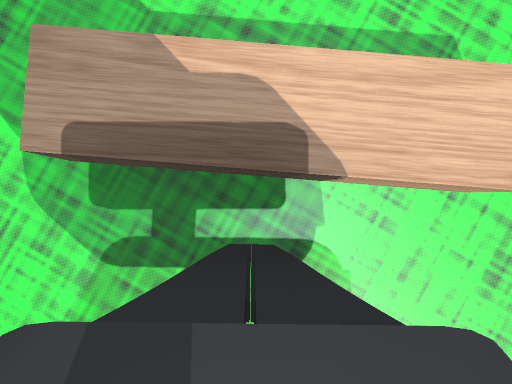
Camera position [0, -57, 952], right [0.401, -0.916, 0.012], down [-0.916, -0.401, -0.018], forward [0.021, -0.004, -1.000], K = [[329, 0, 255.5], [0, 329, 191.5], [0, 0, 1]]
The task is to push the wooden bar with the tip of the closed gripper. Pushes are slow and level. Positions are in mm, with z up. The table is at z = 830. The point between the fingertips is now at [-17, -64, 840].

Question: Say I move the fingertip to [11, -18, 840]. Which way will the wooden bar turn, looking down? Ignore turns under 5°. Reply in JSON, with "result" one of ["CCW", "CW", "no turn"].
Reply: {"result": "CW"}

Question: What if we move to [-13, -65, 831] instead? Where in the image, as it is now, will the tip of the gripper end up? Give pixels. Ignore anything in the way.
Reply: [257, 240]

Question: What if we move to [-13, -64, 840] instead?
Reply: [256, 241]

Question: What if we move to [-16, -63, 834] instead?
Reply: [250, 245]

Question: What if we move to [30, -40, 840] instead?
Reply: [242, 99]

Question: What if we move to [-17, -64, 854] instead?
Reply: [251, 261]

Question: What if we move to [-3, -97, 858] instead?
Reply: [378, 263]
